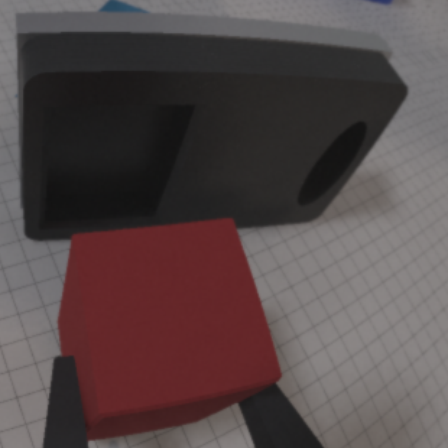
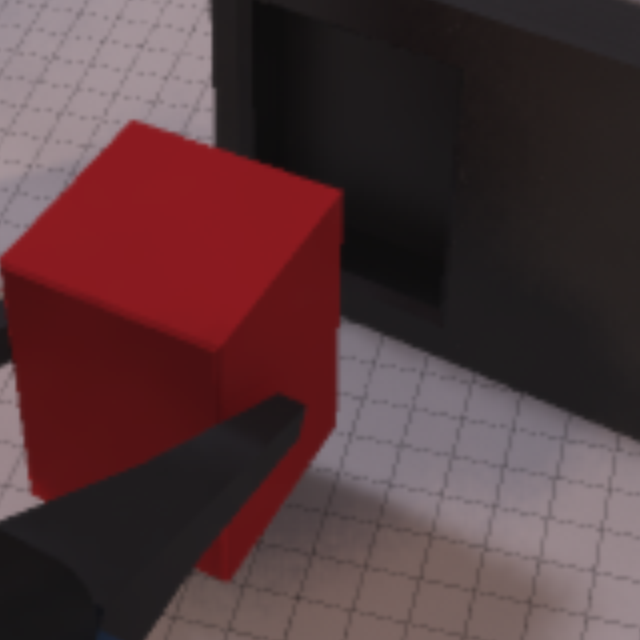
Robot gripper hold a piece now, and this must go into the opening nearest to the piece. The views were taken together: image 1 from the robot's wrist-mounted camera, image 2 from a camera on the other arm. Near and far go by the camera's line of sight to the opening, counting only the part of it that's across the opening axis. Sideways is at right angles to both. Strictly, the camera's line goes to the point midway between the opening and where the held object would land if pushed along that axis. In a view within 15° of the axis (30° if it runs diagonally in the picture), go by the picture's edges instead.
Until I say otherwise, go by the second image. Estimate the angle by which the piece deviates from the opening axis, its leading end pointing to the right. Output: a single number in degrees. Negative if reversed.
-3

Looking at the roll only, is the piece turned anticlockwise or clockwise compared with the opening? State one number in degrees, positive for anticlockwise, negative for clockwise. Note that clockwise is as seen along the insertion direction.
0
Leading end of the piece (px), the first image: (133,276)
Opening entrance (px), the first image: (112,175)
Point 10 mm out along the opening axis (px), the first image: (118,203)
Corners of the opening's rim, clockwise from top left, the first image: (51,112), (197,110), (155,221), (44,226)
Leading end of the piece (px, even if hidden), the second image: (239,274)
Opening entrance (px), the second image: (343,164)
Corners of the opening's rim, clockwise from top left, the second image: (245,3), (453,75), (435,316), (249,240)
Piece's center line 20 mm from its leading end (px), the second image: (177,352)
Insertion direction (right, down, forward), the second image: [0.53, -0.55, 0.64]
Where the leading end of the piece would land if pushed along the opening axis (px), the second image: (343,158)
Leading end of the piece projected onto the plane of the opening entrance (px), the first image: (113,173)
